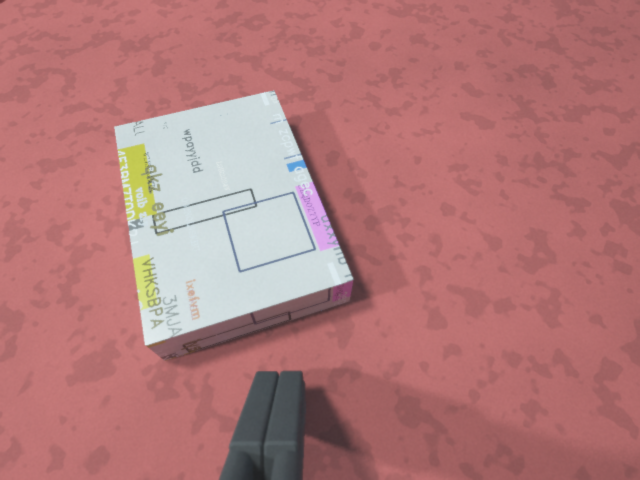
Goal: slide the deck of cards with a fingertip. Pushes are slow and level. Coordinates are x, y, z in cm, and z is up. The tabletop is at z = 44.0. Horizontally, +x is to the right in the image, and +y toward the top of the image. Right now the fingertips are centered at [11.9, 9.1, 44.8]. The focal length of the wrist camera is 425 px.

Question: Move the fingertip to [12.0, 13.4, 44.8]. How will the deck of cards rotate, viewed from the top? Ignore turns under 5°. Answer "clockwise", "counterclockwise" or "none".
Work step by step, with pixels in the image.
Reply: The push goes from [279, 397] to [288, 259].
In the image, it goes mostly up.
The center of mass is at [226, 209].
The push's line passes right of the center of mass.
Pushing up, right of the center of mass, turns it counterclockwise.
Answer: counterclockwise

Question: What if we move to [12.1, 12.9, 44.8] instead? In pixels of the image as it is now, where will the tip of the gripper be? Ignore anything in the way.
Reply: [290, 274]

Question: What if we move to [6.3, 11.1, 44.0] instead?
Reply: [103, 336]
